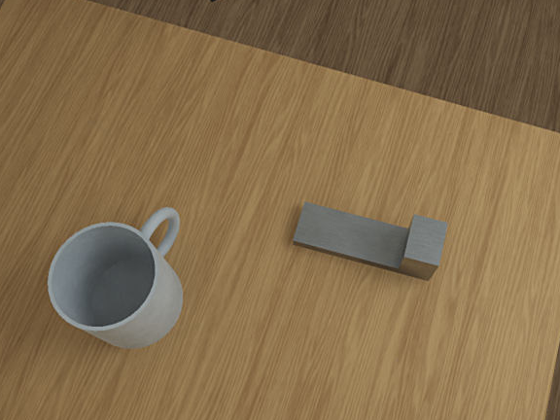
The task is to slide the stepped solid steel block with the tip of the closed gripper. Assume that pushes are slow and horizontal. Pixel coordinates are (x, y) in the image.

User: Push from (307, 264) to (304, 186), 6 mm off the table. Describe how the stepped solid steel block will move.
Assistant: It slides, and turns clockwise by about 30° (seen from above).
